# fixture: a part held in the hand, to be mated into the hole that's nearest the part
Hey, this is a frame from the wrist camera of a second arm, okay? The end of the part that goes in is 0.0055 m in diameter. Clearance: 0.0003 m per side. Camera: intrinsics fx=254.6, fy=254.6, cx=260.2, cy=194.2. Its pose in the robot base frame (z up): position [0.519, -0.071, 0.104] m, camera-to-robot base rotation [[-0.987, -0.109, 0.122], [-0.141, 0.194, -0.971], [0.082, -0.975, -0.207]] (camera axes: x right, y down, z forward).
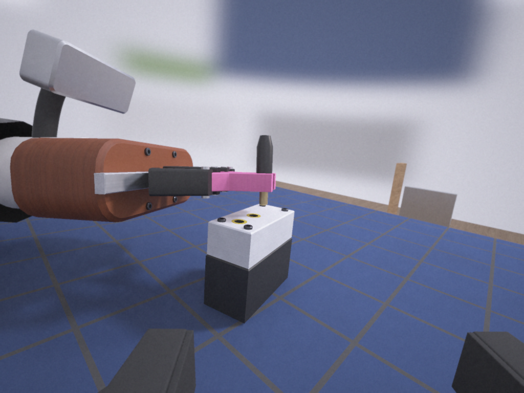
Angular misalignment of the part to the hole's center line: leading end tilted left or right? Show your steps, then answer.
Leading end at (263, 205)
30 mm back along its center line: (264, 158)
If it were straight, that would be at (267, 159)
The difference has a component of 2.7 px left
At about 1.57 px/mm, that's 2.7 / 1.57 = 1.7 mm
Its top leans asin(1.7 / 30) = 3° that way, so its leading end points right
So: Right

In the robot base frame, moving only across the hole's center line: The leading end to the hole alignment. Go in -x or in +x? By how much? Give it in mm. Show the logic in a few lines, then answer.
Move right ≈ -5.8 mm, along [-0.99, -0.13, 0.00]
Move away from the camera ≈ -0.8 mm, along [0.13, -0.99, 0.00]
x: -5.8 × -0.99 + -0.8 × 0.13 = 5.6 mm
So: 5.6 mm +x

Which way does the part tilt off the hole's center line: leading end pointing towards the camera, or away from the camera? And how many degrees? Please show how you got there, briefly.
If it were straight, the part would be seen about 76° from end-on
It's seen about 81° from end-on
Its top leans 81 - 76 = 5° away from the camera, so its leading end points towards the camera
So: 5° towards

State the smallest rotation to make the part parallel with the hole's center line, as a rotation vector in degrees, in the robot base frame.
[-5, -4, 0]

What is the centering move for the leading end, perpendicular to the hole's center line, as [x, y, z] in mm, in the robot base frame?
[5.6, 1.6, 0.0]

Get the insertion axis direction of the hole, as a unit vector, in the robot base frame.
[0.00, 0.00, -1.00]
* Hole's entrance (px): (253, 215)
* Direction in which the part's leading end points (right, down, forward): [-0.03, 0.99, 0.11]
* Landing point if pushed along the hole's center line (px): (262, 215)
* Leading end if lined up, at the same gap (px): (254, 204)
